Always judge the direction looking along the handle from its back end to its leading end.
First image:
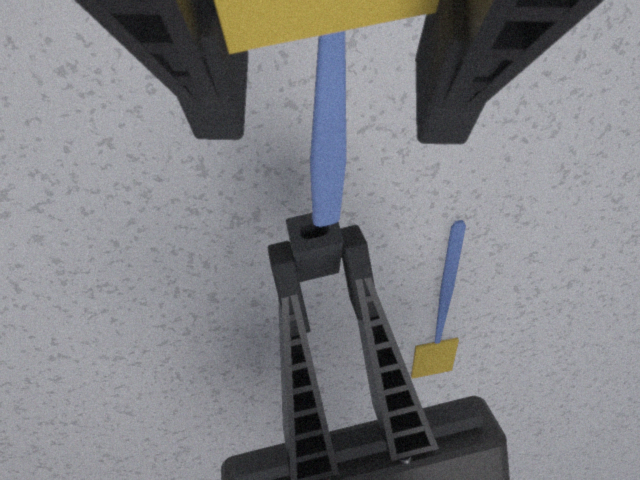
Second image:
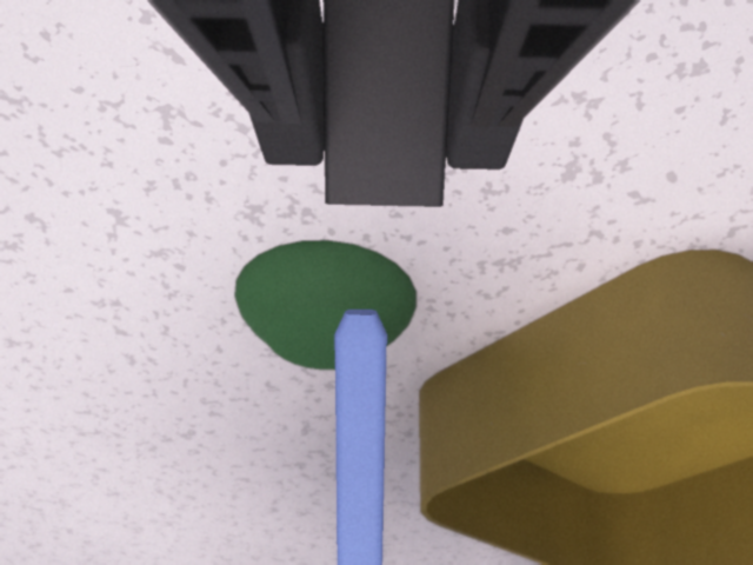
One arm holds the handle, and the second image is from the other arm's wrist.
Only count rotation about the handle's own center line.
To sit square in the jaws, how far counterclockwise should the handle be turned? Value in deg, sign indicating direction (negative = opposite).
-14
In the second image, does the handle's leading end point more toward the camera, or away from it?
Toward
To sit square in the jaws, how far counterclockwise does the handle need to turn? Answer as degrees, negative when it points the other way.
-14
